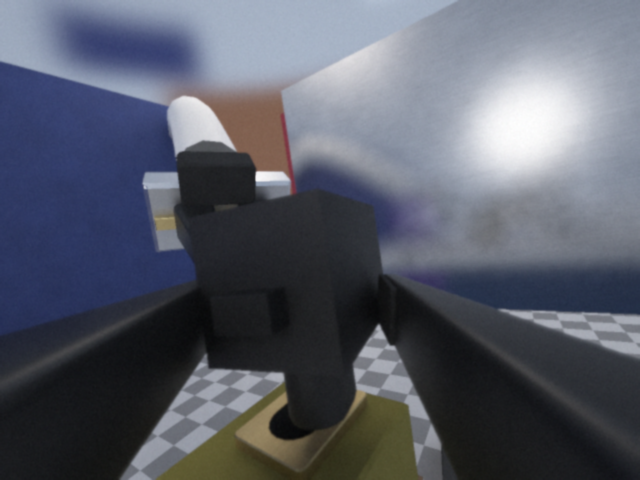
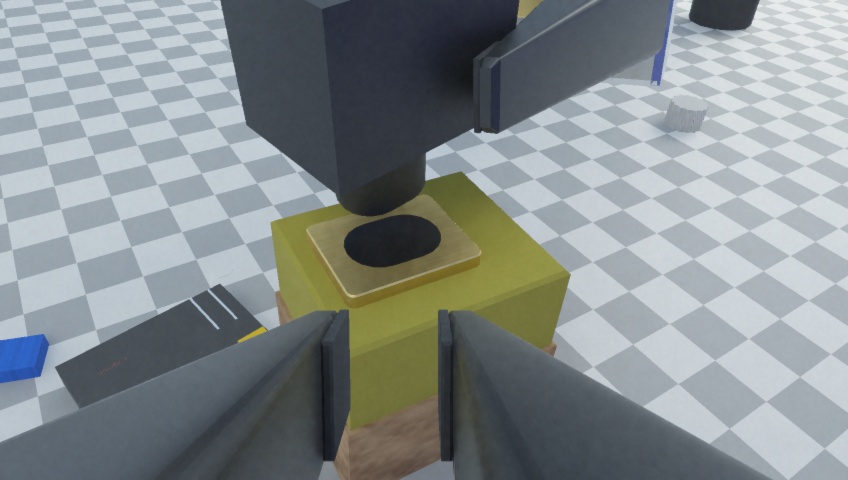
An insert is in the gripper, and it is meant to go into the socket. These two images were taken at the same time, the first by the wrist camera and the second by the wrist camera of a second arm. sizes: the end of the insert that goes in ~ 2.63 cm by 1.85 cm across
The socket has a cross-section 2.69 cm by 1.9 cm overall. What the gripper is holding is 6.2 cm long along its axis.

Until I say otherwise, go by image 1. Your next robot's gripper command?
Tilt the insert's top 4° towards the camera, pivoting on its tip. Turn it 14° clockwise, as seen from its top. Shift the insert 7.2 mm left and 10.2 mm away from the camera. Then slide it straight in.
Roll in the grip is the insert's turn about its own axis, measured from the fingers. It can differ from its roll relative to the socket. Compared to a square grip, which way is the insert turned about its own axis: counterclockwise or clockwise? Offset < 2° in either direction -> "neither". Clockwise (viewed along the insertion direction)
Clockwise
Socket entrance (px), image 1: x=304, y=411
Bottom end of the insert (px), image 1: x=324, y=404
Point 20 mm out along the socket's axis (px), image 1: x=295, y=356
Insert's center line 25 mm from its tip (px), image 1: x=313, y=325
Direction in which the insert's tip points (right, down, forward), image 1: [0.14, 0.99, -0.01]
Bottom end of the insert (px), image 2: x=381, y=189
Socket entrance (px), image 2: x=393, y=239
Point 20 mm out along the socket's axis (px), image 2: x=394, y=176
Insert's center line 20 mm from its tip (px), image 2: x=379, y=127
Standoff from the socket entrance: 7.7 mm
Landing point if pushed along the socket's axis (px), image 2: x=381, y=212
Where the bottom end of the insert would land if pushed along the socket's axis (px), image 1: x=328, y=427
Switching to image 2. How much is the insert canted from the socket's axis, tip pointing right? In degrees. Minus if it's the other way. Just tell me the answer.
2
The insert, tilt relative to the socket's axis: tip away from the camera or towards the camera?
Away
